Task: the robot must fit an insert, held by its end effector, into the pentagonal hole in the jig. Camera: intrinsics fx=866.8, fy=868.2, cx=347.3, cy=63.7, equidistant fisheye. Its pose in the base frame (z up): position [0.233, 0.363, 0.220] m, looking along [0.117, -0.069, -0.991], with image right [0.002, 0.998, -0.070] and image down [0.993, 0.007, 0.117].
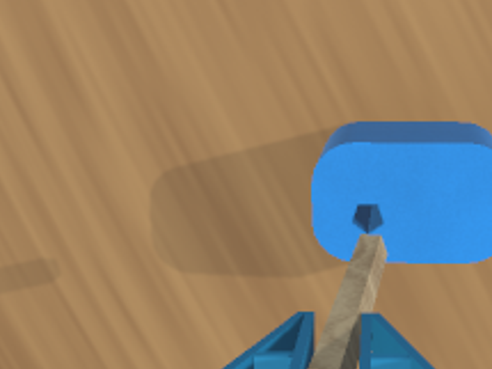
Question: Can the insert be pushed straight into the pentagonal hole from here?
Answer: No. Tilt the insert's rear end 3.4 degrees to the right, pivoting on its leading end. Shift the insert 1.7 mm to the left and 1.2 mm away from the viewer. Then slide it straight in.

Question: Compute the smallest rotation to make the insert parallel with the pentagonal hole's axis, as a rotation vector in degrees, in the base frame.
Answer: [-3, 0, 0]

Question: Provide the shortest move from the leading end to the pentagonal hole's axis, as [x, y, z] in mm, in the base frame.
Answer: [0.9, -1.8, 0.0]

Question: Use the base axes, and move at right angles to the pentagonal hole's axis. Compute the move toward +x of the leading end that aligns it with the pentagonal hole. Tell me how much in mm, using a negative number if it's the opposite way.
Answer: 0.9

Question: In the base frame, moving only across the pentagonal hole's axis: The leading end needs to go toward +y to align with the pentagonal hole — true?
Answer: no

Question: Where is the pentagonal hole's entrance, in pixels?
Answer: [367, 218]

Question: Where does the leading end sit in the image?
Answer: [370, 248]

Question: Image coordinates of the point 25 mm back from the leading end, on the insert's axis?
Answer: [356, 292]

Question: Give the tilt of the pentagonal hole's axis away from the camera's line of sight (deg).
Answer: 17.1

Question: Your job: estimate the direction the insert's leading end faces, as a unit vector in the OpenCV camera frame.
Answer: [0.13, -0.11, 0.99]

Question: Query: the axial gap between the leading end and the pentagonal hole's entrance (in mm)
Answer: 24.0

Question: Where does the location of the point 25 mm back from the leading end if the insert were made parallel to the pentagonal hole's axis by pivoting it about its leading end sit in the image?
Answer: [364, 293]

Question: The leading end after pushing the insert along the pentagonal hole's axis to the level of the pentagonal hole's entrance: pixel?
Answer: [375, 214]

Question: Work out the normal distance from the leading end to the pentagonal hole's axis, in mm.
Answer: 2.0
